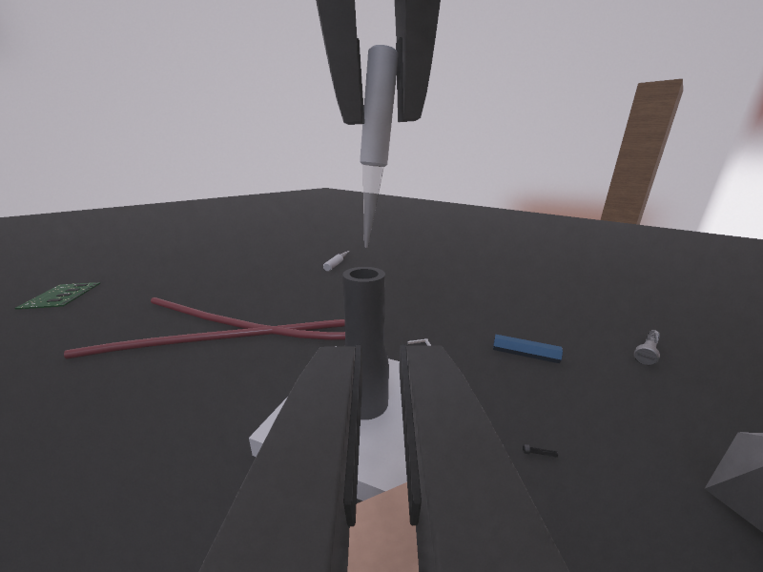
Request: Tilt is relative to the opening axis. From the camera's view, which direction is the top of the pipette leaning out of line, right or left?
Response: Right
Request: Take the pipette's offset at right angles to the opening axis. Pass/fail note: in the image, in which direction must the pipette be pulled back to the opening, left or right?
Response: Left
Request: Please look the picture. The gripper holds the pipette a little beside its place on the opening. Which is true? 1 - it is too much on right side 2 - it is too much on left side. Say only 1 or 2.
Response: 1
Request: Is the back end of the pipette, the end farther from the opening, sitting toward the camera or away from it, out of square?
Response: Away from it
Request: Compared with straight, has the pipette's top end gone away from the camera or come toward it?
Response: Away
